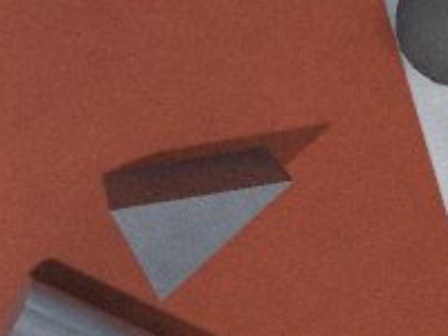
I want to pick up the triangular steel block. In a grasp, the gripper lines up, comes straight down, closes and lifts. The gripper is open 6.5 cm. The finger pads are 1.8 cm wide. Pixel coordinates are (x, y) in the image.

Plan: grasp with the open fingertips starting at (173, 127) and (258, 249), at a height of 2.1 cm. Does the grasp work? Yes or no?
Yes
